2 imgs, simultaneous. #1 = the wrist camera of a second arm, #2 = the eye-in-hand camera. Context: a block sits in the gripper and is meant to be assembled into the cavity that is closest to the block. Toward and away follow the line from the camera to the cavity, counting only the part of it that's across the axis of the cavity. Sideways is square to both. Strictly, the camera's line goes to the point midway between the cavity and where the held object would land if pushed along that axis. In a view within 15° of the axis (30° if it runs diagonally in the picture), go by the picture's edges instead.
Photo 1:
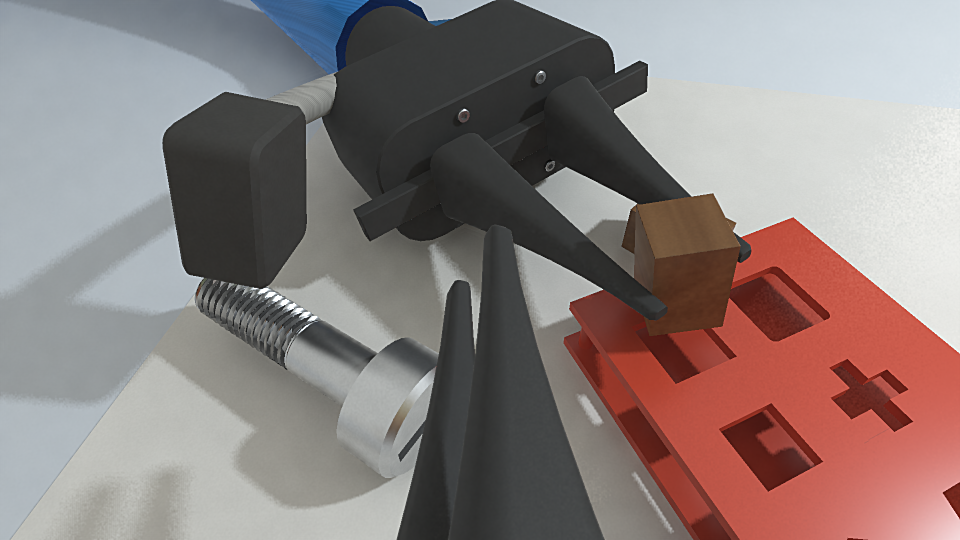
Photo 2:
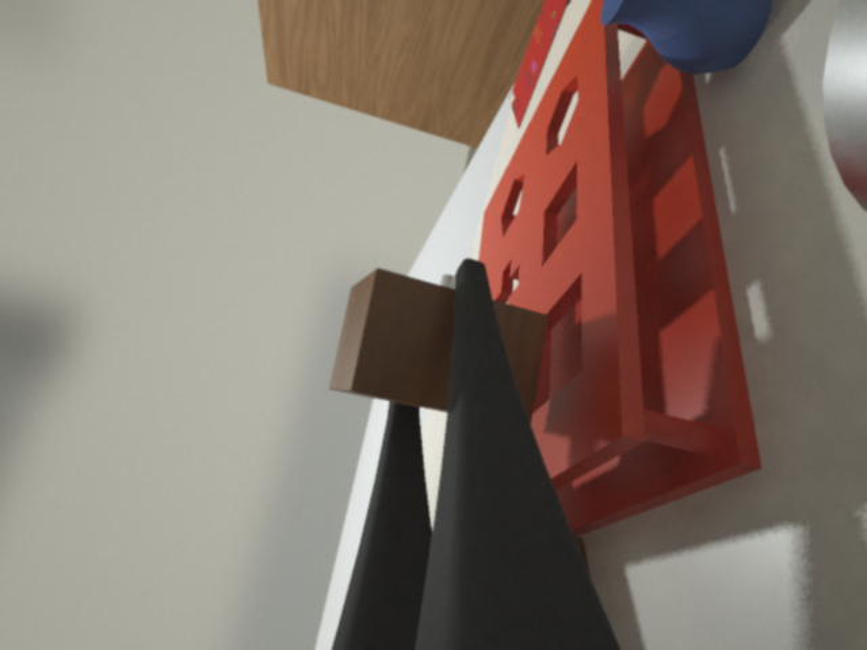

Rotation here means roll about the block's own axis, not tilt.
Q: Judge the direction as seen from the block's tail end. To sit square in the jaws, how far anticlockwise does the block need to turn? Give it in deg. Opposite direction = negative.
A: 30
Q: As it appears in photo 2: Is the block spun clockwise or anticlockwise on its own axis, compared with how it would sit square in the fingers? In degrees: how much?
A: 30° clockwise
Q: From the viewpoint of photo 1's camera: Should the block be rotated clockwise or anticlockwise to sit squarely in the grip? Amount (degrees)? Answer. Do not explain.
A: 30° anticlockwise
